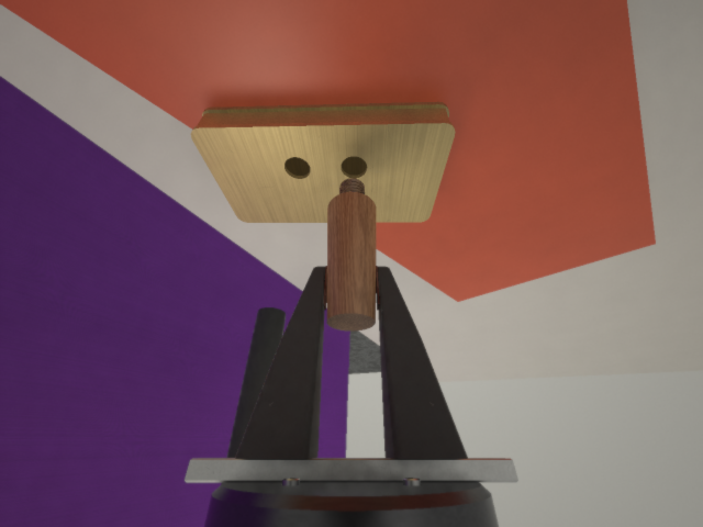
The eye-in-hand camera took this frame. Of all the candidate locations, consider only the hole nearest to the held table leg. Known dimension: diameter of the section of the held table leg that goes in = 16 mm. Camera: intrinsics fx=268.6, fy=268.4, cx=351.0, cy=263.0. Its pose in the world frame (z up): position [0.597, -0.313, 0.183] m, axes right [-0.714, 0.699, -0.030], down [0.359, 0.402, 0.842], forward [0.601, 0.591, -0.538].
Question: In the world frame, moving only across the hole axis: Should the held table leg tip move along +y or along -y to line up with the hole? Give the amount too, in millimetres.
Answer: -y, 1 mm
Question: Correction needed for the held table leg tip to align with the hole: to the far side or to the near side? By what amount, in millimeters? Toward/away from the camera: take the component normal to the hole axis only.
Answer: near side, 3 mm
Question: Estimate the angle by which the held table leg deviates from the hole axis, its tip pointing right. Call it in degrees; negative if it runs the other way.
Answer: -1
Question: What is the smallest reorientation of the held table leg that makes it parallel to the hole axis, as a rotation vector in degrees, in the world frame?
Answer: [0, 1, 0]
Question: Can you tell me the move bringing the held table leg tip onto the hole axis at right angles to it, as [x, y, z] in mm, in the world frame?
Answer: [-2.5, -1.4, 0.0]
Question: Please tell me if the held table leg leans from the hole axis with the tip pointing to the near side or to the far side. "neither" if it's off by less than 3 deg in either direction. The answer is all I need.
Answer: neither
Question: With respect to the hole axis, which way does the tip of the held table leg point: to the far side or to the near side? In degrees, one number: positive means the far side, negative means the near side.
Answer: 1
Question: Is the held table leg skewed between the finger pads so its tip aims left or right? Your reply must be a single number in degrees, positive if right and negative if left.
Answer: 0
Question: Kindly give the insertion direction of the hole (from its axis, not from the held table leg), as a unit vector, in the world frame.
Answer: [0.00, 0.00, -1.00]
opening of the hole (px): (354, 167)
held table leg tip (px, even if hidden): (352, 187)
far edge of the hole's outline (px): (353, 178)
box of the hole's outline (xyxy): [340, 156, 367, 178]
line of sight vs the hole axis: 38 deg
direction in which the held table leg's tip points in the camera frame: [0.01, -0.84, 0.55]
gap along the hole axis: 16 mm
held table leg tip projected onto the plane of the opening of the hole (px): (352, 171)
